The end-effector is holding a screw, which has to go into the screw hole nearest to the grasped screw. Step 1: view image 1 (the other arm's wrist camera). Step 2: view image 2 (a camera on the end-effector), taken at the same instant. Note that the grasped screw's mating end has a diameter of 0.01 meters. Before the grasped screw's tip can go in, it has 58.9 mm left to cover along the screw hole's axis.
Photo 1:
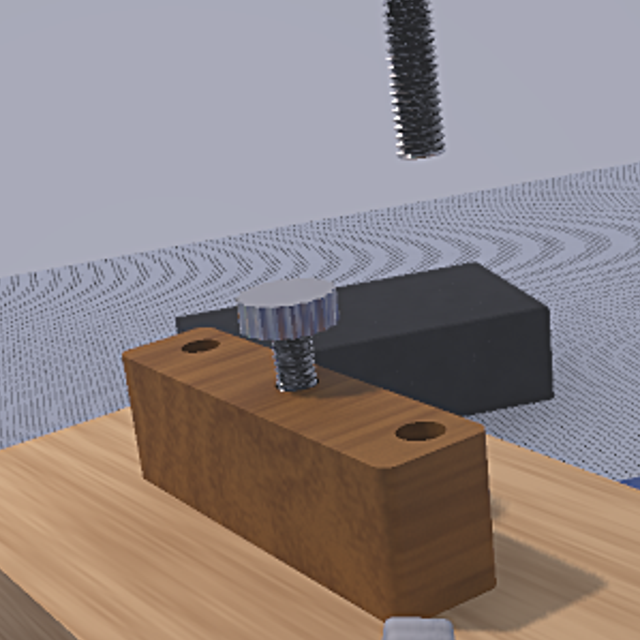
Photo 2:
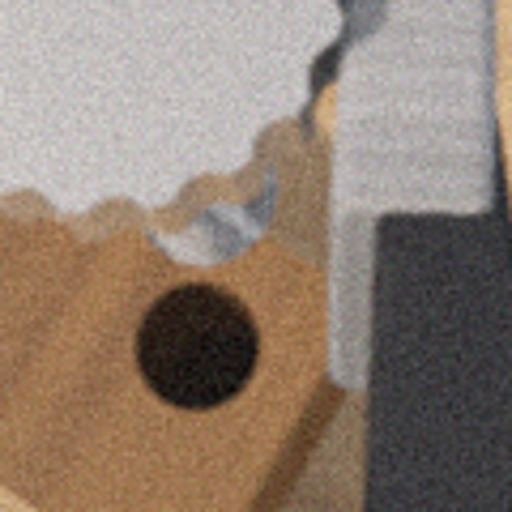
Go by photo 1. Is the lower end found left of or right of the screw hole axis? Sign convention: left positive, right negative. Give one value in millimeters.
-5.1
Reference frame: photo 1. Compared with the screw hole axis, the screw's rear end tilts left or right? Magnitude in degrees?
left, 0.9°
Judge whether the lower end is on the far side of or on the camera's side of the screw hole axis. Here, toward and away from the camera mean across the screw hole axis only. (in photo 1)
far side
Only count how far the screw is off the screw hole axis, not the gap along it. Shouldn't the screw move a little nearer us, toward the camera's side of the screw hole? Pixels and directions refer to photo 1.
Yes
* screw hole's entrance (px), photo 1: (420, 431)
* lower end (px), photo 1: (421, 154)
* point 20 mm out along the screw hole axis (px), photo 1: (412, 343)
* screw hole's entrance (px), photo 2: (197, 346)
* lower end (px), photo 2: (206, 193)
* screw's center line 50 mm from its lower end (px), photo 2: (125, 10)
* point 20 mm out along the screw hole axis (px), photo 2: (181, 314)
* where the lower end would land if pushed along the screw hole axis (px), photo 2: (249, 313)
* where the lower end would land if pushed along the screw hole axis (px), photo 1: (444, 427)
